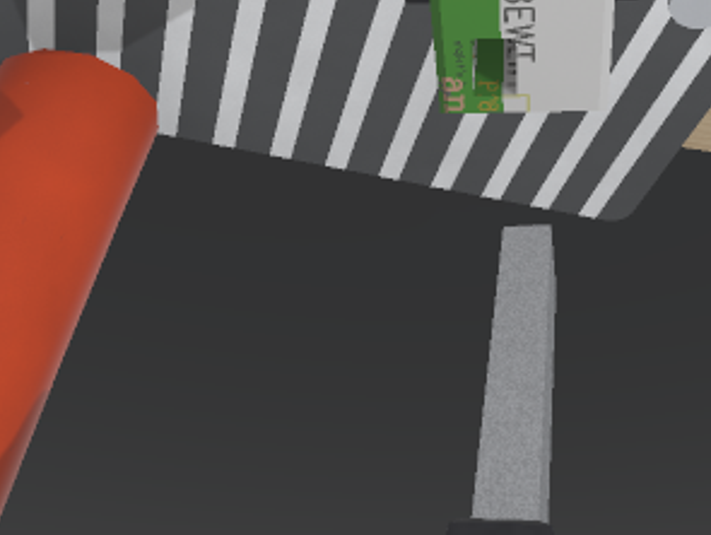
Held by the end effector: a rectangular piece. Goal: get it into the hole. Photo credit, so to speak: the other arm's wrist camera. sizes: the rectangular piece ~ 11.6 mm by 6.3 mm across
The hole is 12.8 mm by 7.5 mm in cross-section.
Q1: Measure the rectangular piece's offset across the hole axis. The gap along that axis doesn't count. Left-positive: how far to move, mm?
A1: 6 mm
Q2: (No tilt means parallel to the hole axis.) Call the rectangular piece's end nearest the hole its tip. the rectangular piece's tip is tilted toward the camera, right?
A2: no
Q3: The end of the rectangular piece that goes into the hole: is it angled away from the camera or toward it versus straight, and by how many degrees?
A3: Away from the camera, 6°
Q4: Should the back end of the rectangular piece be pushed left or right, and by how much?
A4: Right, 4°
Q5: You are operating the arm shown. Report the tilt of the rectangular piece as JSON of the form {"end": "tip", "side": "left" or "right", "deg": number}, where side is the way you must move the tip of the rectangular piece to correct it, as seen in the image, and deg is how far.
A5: {"end": "tip", "side": "left", "deg": 4}
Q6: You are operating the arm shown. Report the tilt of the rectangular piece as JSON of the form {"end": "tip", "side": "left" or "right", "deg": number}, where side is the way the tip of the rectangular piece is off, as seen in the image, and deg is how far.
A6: {"end": "tip", "side": "right", "deg": 4}
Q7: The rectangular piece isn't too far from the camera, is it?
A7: Yes, it is.
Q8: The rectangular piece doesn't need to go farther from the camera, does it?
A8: No, it doesn't.
